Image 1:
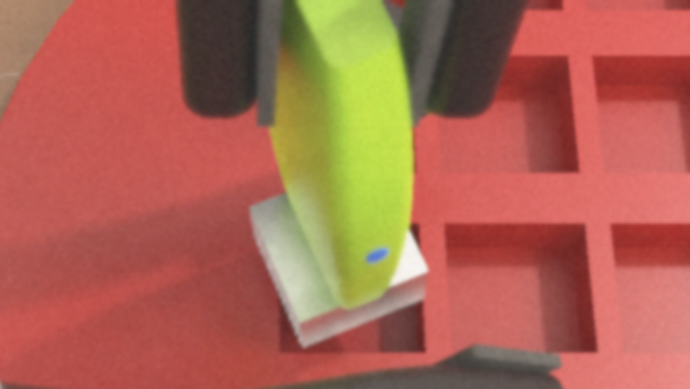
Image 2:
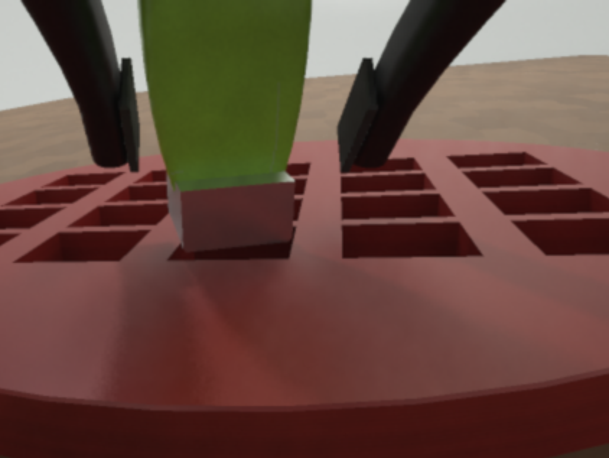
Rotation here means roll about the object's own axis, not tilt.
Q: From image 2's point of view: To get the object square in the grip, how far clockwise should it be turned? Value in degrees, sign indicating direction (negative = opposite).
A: 21.4
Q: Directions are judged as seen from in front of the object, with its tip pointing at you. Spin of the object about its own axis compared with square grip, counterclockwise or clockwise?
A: Clockwise
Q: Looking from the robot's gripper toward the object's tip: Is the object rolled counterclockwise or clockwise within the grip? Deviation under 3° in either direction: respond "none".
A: Counterclockwise
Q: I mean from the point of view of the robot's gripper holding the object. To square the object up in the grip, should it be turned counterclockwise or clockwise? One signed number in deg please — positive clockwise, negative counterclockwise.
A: 21.4
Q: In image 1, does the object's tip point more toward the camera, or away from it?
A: Away
